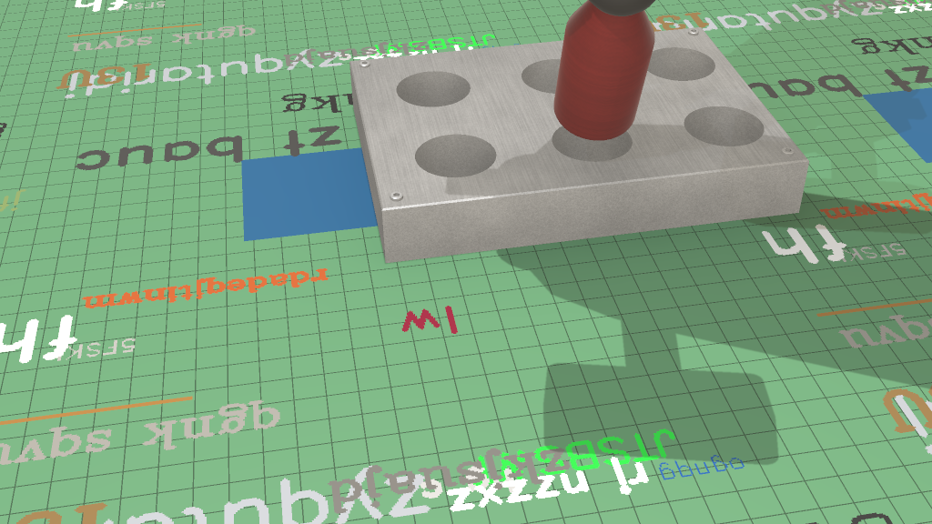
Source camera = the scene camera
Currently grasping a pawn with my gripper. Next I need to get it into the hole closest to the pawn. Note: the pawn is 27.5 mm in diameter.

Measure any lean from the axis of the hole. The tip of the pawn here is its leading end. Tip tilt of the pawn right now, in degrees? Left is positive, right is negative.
+5°
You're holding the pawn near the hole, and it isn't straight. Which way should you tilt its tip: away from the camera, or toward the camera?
toward
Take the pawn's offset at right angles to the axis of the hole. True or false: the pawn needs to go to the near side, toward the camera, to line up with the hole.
False
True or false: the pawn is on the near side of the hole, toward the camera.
True
